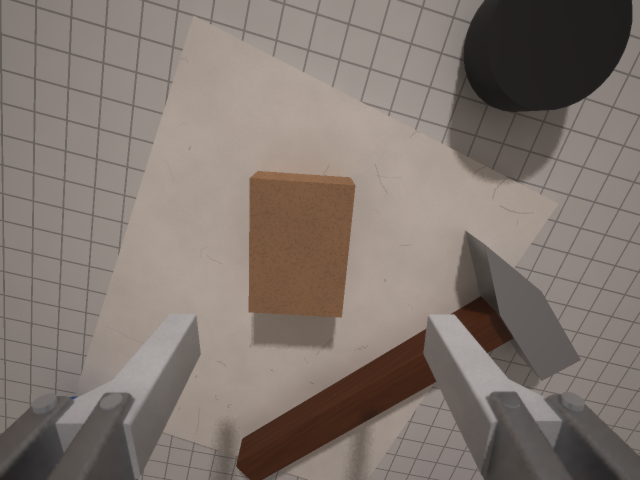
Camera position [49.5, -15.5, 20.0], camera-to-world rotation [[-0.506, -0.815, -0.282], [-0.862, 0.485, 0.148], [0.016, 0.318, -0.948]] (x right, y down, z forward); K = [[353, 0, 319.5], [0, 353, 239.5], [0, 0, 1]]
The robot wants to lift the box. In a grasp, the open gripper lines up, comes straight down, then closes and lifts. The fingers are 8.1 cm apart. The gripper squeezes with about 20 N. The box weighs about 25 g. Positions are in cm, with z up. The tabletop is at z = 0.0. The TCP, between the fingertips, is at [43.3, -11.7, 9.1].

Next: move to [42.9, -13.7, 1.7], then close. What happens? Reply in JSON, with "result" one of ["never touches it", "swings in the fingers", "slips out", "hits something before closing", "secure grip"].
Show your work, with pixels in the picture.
Open fingertips: [274, 248] and [421, 249]
Their height above the table: 1.7 cm
Way in: a finger hits the box at [256, 268].
Answer: {"result": "hits something before closing"}

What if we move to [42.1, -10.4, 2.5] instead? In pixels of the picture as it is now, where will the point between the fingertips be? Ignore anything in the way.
[304, 293]

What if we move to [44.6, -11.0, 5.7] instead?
[282, 277]
